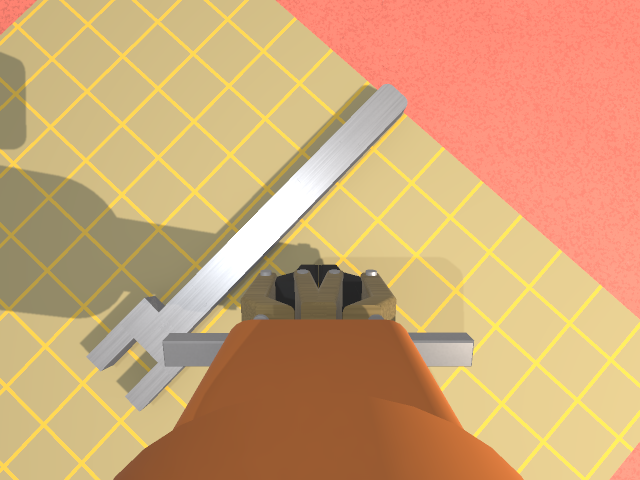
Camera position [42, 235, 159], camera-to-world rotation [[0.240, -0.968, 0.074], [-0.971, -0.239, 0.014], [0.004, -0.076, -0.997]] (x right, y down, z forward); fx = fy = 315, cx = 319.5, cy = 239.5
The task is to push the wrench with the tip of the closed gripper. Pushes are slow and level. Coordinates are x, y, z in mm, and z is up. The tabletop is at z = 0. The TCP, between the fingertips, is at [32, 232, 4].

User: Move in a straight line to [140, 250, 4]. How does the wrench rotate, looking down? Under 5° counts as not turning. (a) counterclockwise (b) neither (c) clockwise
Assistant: a
